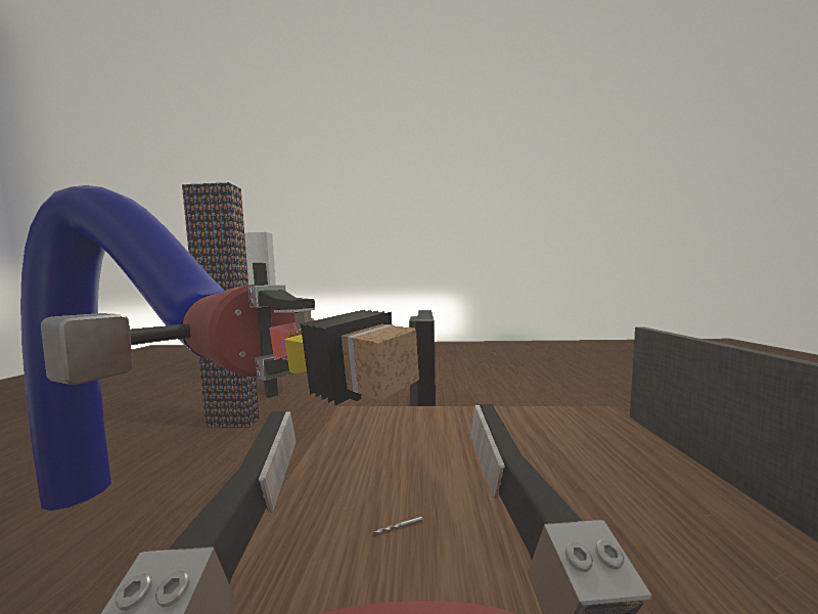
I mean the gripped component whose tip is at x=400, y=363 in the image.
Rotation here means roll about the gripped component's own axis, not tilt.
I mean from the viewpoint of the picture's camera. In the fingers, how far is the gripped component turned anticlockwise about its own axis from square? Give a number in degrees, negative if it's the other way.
+5.0
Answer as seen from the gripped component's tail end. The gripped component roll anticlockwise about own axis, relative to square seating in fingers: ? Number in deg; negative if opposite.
-5.0
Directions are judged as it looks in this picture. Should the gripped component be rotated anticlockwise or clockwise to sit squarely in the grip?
Clockwise
